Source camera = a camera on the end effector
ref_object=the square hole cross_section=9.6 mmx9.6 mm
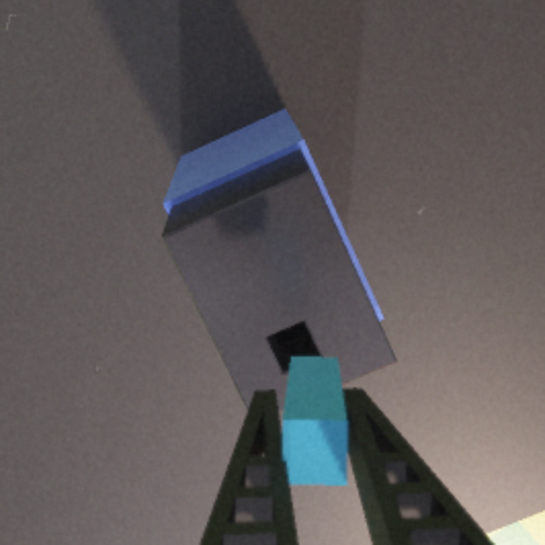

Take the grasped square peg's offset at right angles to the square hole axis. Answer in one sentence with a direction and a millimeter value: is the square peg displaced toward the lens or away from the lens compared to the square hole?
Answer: It is displaced 2.0 mm toward the lens.
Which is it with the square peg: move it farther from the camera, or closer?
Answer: Move it farther from the camera, 2.0 mm.
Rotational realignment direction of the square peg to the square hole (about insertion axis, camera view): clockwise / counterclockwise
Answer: counterclockwise
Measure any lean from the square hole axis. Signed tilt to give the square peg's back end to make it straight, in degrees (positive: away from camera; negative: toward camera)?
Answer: +13°
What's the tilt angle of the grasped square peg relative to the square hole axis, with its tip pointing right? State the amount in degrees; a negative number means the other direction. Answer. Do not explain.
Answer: 3
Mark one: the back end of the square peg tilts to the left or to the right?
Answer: left
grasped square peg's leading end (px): (314,380)
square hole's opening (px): (293,347)
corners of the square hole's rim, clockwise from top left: (265,337), (304,321), (320,357), (282,373)
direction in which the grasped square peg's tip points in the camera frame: [0.10, 0.02, 1.00]
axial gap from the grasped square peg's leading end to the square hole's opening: 23.1 mm
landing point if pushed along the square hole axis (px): (304,336)
